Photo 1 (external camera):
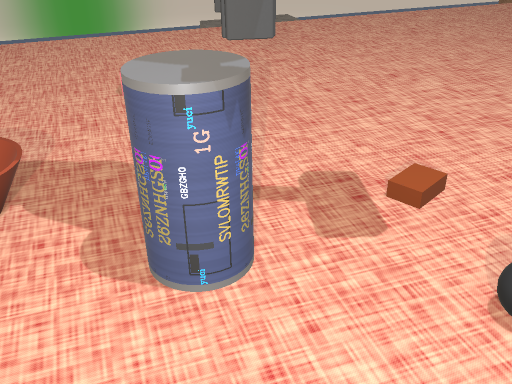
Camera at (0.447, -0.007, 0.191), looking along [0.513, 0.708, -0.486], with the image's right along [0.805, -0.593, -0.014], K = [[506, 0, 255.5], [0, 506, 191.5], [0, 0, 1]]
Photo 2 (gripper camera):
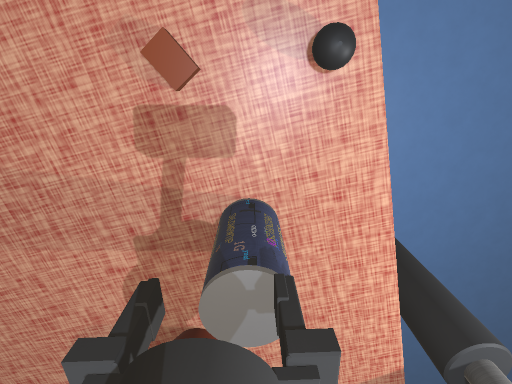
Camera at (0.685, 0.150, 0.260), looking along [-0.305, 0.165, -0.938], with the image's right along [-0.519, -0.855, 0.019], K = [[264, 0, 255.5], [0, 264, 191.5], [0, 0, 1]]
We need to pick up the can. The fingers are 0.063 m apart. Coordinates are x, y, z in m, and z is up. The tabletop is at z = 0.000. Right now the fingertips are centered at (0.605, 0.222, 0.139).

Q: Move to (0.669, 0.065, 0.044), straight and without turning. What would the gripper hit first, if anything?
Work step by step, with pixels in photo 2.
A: Path of the gripper's tip: (218, 293) to (361, 51)
Height above the table: 0.139 m to 0.044 m
Nothing is in the way.
Answer: Nothing
